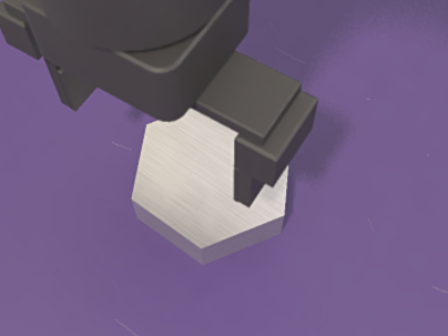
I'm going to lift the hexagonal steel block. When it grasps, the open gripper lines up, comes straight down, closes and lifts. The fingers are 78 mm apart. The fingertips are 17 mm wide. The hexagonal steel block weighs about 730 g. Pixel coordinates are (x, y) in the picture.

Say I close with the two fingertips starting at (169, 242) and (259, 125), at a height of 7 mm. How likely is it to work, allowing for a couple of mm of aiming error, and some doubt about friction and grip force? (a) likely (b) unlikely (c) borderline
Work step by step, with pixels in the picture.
Way in: clear.
The fingers overlap it by 14 mm from their tips.
Width at the pads: 70 mm
Once gripped, the pads press on it head-on.
Weight: about 730 g
Center of mass: (213, 178), 1 mm horizontally from the middle of where it's gripped
The pads can hold that.
Answer: a
